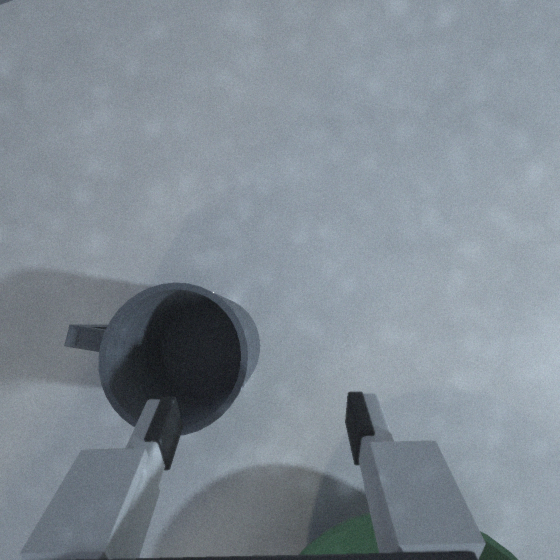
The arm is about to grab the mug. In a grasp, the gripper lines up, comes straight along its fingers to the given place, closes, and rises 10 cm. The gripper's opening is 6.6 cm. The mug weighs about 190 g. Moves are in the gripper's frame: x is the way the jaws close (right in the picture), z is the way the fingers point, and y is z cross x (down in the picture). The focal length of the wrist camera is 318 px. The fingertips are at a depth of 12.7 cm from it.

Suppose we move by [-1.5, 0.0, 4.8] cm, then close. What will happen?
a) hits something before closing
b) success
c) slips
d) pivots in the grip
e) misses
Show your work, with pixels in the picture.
Open fingertips: [176, 338] and [300, 334]
Their height above the table: 6.9 cm
Way in: clear.
The fingers overlap it by 1.6 cm from their tips.
Width at the pads: 0.6 cm
Once gripped, the pads press on it about 5° from head-on.
Weight: about 190 g
Center of mass: [188, 348]
The pads can hold that.
Answer: b

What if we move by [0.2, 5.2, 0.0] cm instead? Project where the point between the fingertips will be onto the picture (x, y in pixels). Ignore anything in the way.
[273, 486]

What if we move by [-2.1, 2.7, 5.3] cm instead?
[233, 368]

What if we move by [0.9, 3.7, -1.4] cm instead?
[288, 500]
